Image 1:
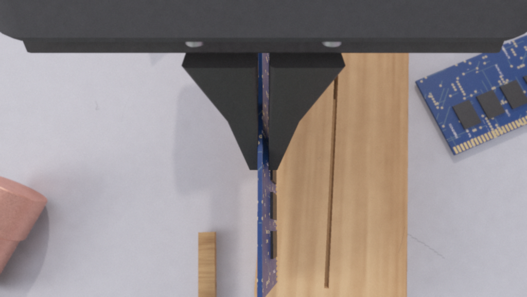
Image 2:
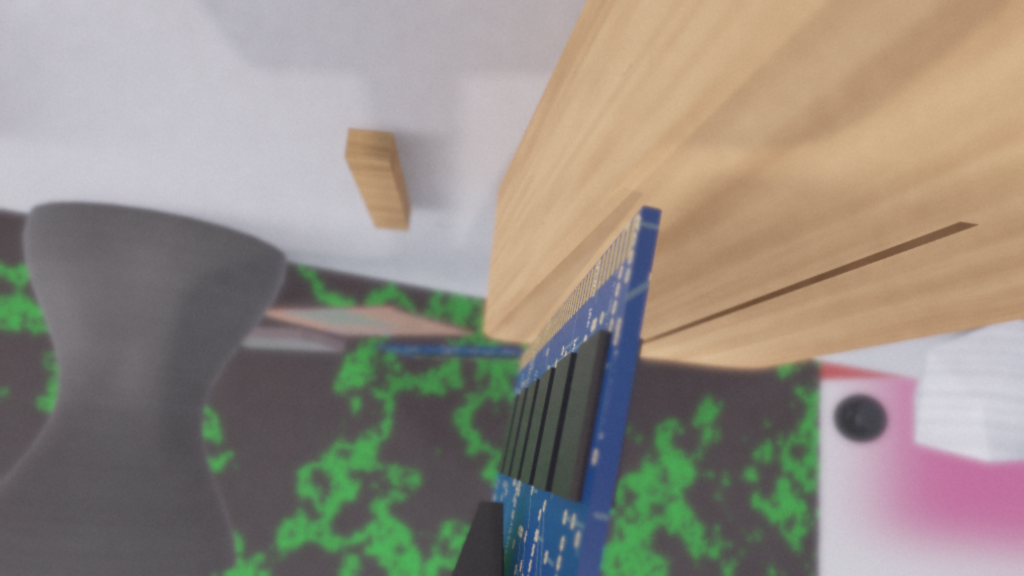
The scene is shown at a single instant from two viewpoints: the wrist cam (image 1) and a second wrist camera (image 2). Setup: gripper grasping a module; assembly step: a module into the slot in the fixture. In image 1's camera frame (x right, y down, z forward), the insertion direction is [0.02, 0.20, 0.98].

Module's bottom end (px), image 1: (274, 168)
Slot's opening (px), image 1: (331, 175)
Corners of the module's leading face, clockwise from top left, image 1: (272, 72), (276, 72), (277, 276), (273, 275)
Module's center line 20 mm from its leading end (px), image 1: (269, 160)
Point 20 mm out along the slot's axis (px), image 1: (339, 169)
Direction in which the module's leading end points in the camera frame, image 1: [0.14, 0.21, 0.97]
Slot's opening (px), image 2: (728, 311)
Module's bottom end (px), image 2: (562, 311)
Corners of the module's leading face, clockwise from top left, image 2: (635, 212), (654, 217), (531, 353), (523, 351)
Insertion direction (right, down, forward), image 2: [0.09, -0.97, 0.21]
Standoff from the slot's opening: 3.3 mm
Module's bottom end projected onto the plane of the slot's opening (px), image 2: (564, 288)
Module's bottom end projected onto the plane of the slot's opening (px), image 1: (274, 169)
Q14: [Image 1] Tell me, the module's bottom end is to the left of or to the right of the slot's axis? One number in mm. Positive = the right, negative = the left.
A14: -24.9
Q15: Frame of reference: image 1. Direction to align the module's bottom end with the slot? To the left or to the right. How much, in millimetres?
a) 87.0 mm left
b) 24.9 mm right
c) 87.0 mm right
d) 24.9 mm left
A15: b
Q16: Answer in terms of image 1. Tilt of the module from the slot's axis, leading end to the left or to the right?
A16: Right
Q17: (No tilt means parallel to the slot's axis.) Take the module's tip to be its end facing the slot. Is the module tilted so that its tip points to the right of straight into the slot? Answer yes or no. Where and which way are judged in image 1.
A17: yes
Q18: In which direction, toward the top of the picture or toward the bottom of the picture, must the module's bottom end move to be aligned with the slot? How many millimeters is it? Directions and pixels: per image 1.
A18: Down, 2.9 mm
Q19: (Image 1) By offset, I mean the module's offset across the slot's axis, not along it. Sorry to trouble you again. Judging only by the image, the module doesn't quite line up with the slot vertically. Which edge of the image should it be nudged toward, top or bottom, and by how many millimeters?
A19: Bottom, 2.9 mm
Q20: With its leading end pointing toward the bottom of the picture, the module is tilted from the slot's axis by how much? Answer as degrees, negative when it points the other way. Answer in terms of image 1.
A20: +1
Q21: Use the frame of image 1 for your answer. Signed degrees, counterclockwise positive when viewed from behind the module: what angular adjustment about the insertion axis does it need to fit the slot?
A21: -5
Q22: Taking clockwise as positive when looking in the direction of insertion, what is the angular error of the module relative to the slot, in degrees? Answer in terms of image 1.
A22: -5°
